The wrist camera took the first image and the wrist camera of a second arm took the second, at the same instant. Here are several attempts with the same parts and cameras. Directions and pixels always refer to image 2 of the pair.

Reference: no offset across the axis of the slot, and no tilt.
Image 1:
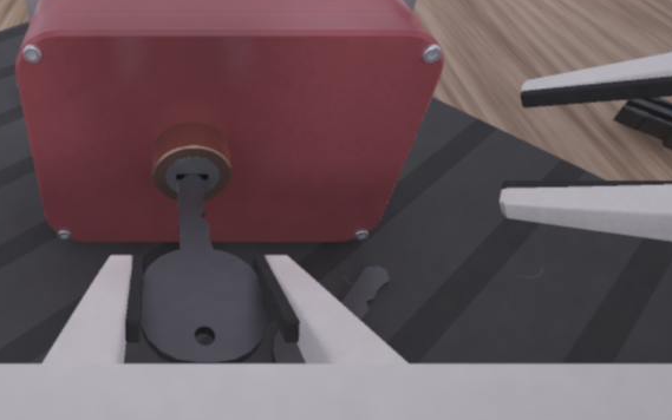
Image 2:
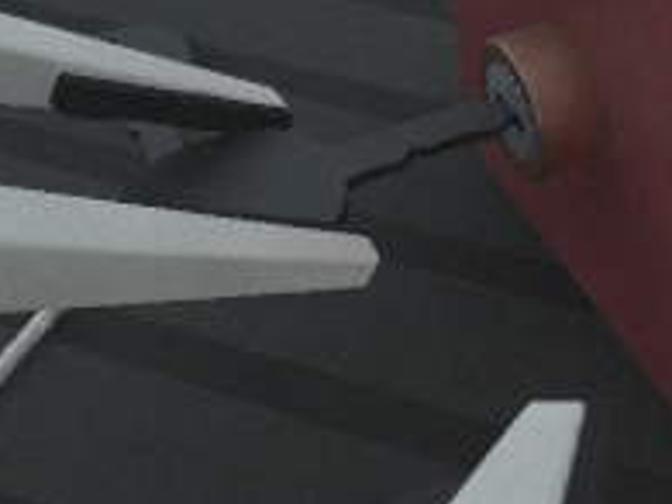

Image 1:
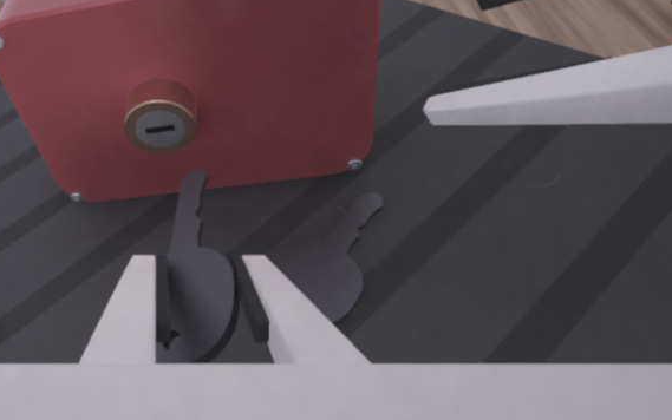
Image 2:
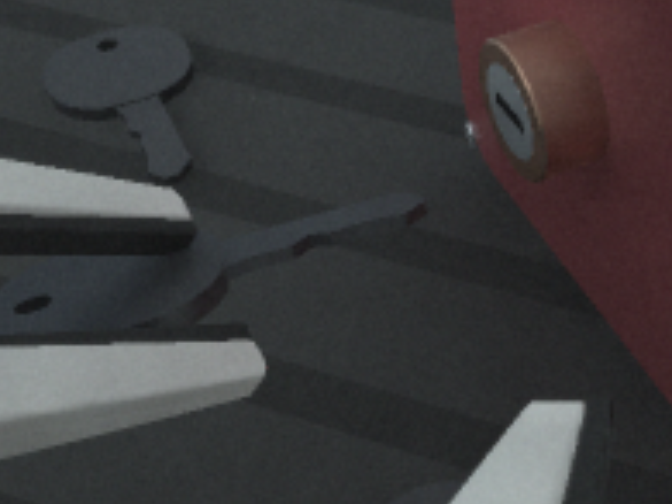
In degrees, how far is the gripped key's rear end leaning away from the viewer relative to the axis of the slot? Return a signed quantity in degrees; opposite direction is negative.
5
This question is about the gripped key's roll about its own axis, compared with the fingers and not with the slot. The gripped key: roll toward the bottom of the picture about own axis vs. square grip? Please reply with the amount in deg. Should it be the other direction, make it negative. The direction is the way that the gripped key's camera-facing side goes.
-31
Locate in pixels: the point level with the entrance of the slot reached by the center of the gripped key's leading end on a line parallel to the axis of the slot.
(545, 159)

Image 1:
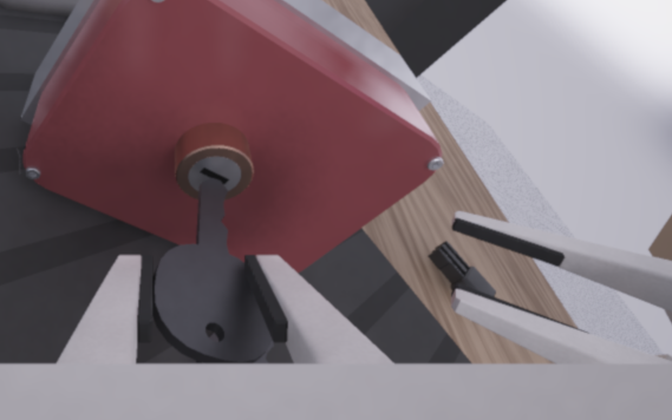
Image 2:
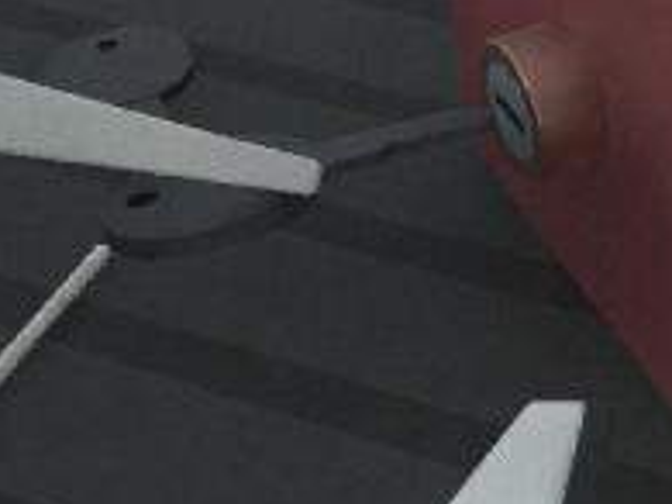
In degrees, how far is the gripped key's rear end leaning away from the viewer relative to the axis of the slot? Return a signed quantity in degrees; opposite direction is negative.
5
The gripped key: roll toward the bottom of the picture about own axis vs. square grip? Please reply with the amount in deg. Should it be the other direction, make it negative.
19
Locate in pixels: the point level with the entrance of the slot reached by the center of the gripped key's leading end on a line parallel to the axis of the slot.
(509, 111)

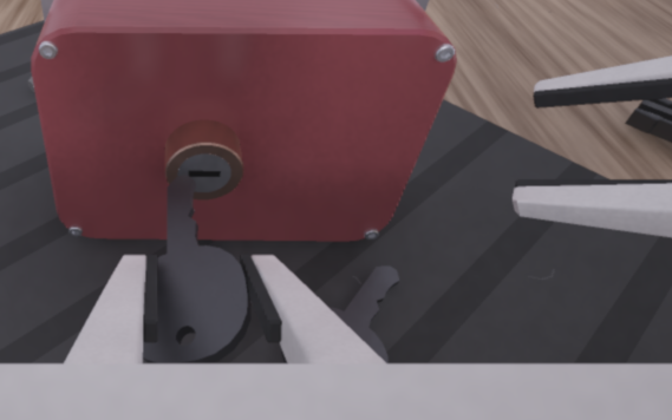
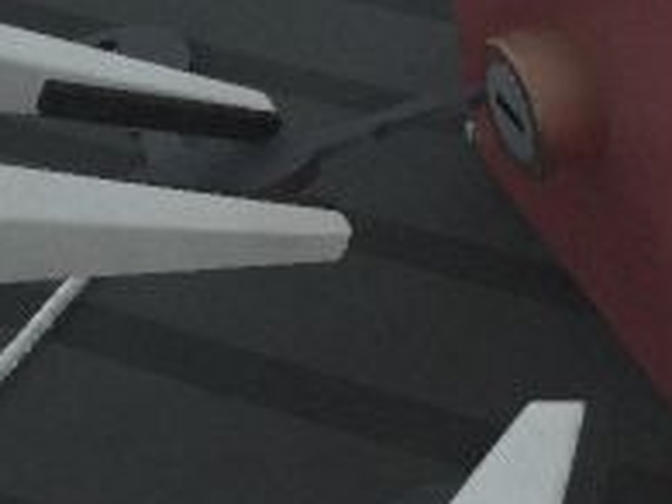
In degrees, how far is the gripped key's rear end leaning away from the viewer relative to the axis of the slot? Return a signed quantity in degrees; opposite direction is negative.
0
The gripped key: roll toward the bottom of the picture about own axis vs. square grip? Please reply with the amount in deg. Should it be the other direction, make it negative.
-21
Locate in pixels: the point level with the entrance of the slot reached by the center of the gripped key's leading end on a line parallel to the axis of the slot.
(491, 90)
